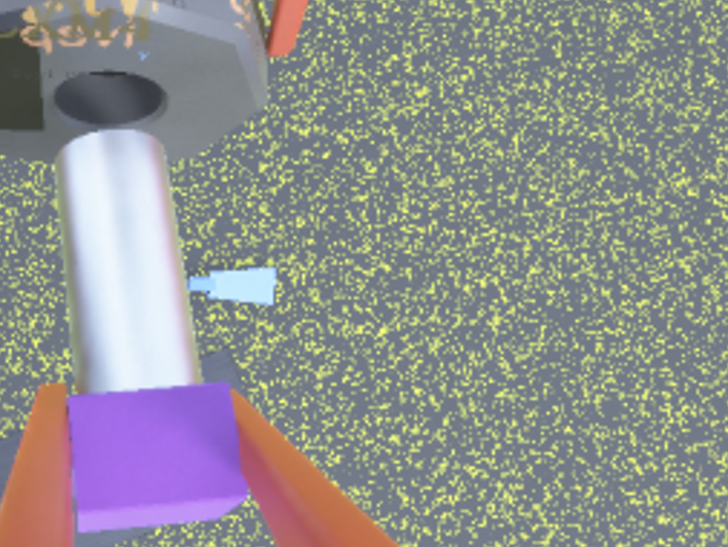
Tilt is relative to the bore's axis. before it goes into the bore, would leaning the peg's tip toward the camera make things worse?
no
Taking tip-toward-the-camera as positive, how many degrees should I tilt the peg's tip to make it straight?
7.1 degrees
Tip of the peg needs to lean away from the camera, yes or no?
No
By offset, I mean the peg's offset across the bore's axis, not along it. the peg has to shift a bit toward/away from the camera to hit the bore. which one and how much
away, 3.2 mm
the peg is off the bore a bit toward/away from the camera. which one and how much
toward, 3.2 mm
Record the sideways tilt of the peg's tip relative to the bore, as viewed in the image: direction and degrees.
Left, 6.9°
